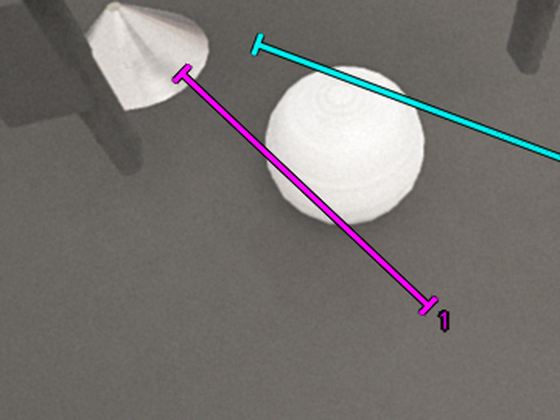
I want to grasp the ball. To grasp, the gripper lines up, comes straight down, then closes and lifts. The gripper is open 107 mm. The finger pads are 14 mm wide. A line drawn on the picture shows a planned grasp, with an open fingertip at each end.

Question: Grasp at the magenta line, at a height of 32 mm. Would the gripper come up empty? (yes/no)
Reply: yes
